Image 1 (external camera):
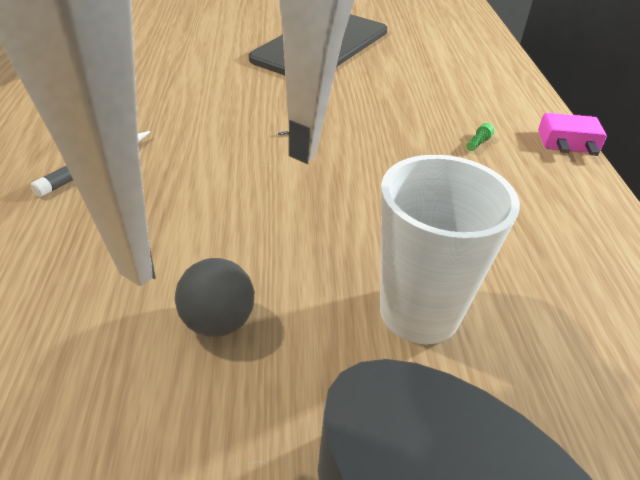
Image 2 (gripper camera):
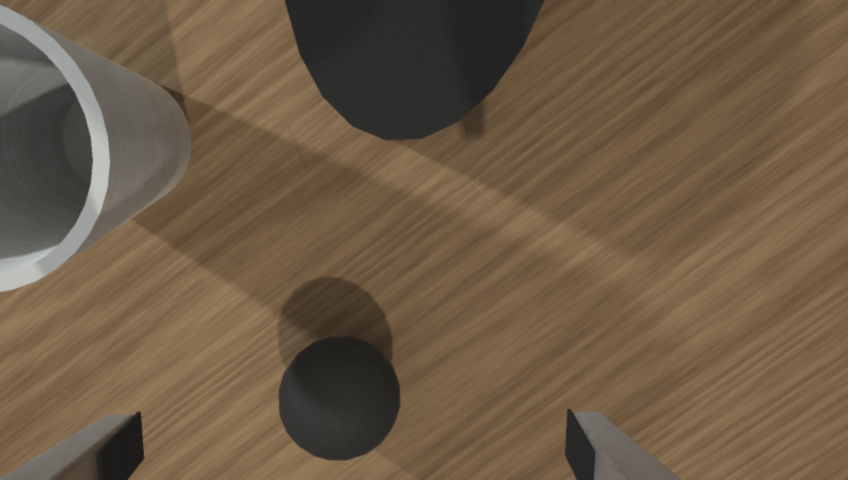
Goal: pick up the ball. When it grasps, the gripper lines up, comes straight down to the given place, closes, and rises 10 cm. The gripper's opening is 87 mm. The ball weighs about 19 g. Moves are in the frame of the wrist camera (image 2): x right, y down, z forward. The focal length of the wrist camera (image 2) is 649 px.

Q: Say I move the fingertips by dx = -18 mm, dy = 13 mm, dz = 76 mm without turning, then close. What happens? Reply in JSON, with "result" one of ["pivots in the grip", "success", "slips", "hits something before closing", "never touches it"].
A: {"result": "success"}
